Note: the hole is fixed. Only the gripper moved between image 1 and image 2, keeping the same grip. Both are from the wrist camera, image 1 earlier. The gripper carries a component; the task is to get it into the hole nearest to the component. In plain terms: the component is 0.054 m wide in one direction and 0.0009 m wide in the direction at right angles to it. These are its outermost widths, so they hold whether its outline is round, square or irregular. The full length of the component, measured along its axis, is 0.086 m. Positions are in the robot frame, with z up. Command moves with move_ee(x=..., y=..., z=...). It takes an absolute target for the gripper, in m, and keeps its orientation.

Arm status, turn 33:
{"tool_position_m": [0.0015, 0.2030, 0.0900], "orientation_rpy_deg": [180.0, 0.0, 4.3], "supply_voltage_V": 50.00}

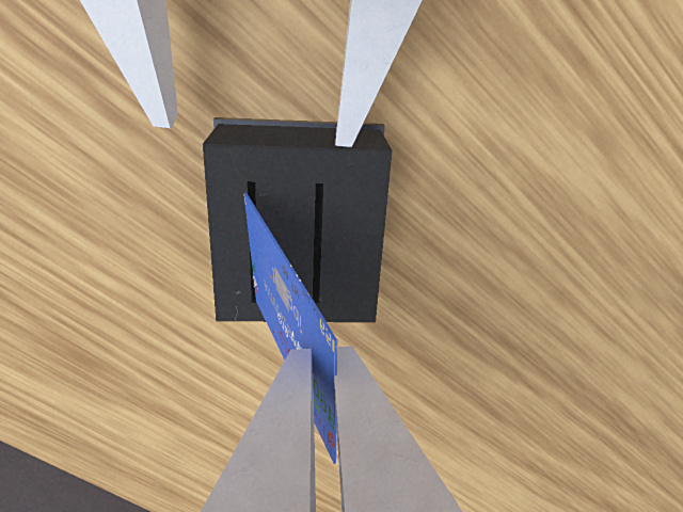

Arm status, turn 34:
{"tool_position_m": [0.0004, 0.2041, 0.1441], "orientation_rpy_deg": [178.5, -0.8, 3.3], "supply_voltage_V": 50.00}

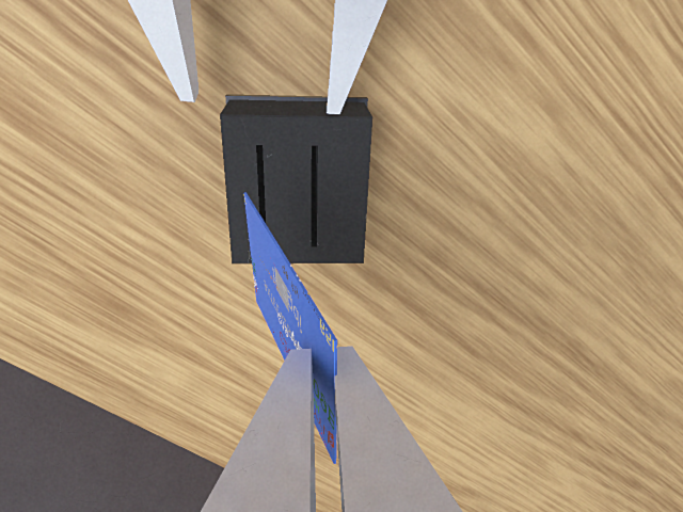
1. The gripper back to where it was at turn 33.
move_ee(x=0.0015, y=0.2030, z=0.0900)
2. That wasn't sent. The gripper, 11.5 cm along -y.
move_ee(x=0.0004, y=0.0891, z=0.1441)
